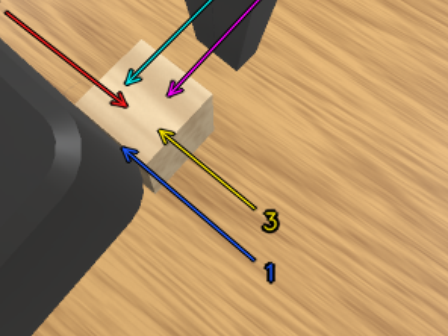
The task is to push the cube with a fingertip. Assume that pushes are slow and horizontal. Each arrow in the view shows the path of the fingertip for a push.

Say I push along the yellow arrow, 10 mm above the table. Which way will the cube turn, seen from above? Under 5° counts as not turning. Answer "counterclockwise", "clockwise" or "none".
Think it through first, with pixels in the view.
The push goes from (254, 208) to (160, 130).
In the view, it goes mostly left.
The center of mass is at (148, 118). Projected to the push's height, it's at (149, 122).
The push's line passes through the center of mass.
Pushing left, through the center of mass, slides it with almost no turn.
Answer: none
